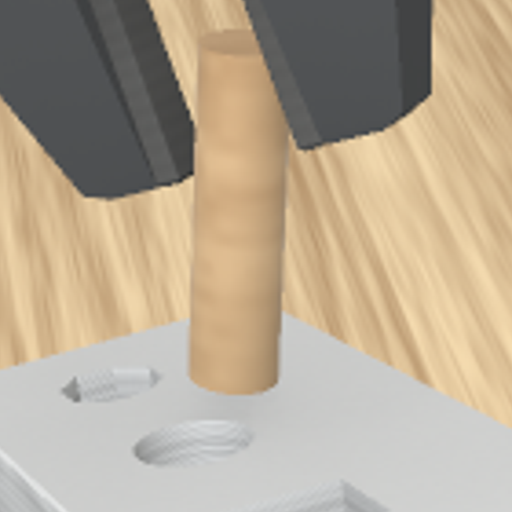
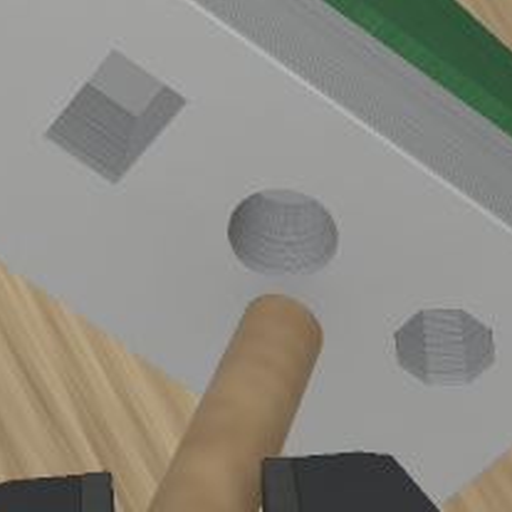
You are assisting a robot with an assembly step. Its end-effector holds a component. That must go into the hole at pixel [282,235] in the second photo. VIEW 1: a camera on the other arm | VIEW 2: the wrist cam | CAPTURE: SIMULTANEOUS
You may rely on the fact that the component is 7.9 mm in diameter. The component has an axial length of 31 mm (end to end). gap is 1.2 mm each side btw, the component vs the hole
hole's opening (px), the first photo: (193, 442)
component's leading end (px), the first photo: (233, 374)
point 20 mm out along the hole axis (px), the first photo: (151, 217)
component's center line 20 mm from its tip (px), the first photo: (240, 161)
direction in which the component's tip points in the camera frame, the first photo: [0.02, 0.96, 0.27]
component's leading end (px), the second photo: (282, 329)
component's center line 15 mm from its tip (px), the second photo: (230, 448)
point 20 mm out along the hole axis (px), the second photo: (267, 394)
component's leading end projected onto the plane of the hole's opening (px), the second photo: (284, 308)
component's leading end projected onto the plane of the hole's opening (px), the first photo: (238, 406)

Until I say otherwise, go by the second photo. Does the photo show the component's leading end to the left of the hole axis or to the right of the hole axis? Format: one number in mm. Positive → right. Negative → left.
0.8

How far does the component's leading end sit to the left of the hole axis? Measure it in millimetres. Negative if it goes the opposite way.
-0.8

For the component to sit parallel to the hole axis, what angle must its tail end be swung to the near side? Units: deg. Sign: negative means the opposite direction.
1

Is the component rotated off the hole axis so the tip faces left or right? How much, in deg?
13° right

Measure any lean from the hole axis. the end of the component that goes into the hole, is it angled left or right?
right

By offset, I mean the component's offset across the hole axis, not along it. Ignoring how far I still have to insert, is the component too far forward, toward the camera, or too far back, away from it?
It's too far back.

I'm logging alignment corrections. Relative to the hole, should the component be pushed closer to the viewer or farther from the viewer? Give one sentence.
It should be pushed closer to the viewer.
